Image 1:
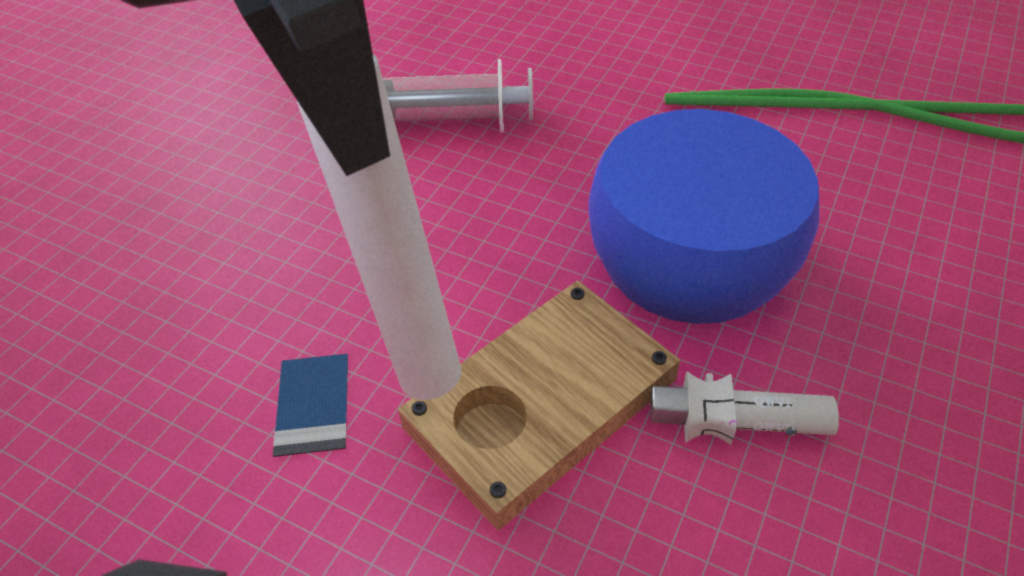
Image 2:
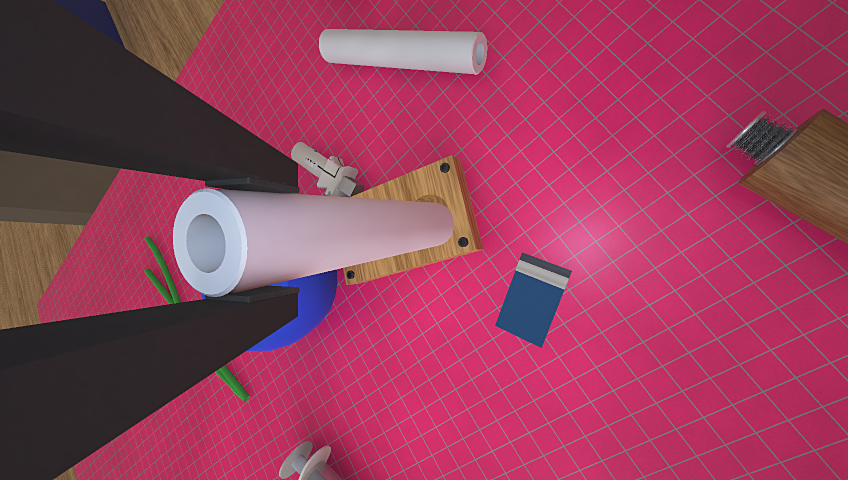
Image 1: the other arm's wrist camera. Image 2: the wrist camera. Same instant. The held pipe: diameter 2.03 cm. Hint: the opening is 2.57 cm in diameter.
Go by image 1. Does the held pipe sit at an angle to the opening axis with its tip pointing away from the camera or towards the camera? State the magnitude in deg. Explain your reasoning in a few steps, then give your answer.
If it were straight, the held pipe would be seen about 36° from end-on
It's seen about 41° from end-on
Its back end leans 41 - 36 = 5° away from the camera, so its tip points towards the camera
Final answer: towards, 5°
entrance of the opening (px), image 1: x=489, y=416
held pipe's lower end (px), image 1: x=430, y=374
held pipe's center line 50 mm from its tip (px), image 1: x=394, y=261
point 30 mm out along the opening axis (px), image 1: x=485, y=365
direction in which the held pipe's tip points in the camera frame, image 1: [0.13, 0.70, 0.70]
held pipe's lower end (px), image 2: x=433, y=224
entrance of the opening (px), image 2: x=429, y=217
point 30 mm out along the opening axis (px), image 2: x=401, y=211
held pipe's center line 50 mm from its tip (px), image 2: x=377, y=229
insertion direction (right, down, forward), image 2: [0.46, 0.03, 0.89]
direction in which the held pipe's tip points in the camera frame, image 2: [0.41, -0.07, 0.91]
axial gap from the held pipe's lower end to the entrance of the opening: 28.2 mm
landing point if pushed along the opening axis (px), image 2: x=456, y=228
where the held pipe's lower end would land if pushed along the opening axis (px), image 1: x=438, y=421
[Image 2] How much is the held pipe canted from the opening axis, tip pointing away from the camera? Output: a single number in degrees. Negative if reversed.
4
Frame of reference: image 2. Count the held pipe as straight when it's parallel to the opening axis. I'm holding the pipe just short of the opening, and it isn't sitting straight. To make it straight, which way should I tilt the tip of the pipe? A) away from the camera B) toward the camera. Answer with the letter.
B
